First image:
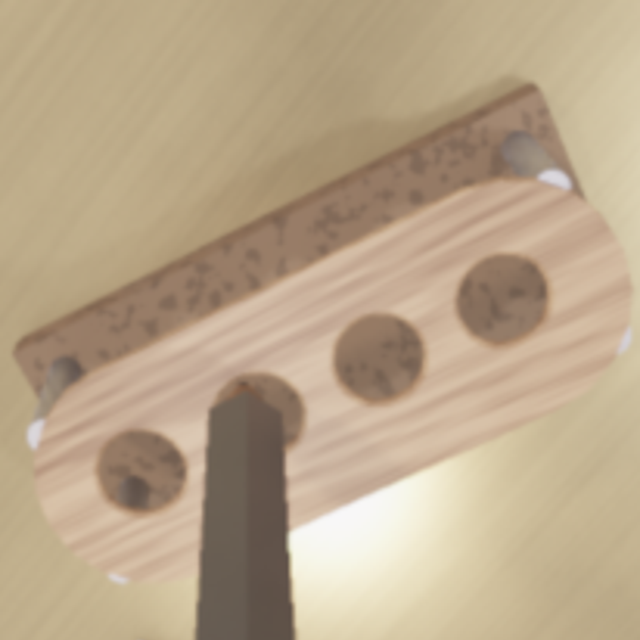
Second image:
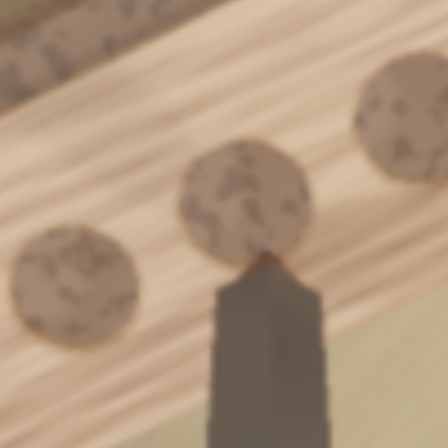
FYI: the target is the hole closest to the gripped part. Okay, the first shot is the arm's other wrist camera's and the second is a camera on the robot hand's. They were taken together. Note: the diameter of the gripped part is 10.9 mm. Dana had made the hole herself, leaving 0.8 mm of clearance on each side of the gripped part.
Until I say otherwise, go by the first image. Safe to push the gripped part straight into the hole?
Not yet. Shift the gripped part 2 mm right and 5 mm away from the camera. Then push it straight in.
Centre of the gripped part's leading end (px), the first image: [244, 385]
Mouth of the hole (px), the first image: [259, 417]
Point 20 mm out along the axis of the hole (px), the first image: [260, 470]
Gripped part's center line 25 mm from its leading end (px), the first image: [244, 449]
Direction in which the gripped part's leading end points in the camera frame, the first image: [-0.02, -0.44, 0.90]
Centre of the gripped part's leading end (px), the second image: [267, 255]
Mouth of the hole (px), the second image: [245, 206]
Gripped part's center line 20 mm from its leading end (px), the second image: [267, 327]
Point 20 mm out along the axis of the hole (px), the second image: [243, 275]
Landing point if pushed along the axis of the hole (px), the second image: [267, 254]
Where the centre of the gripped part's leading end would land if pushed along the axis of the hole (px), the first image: [244, 384]
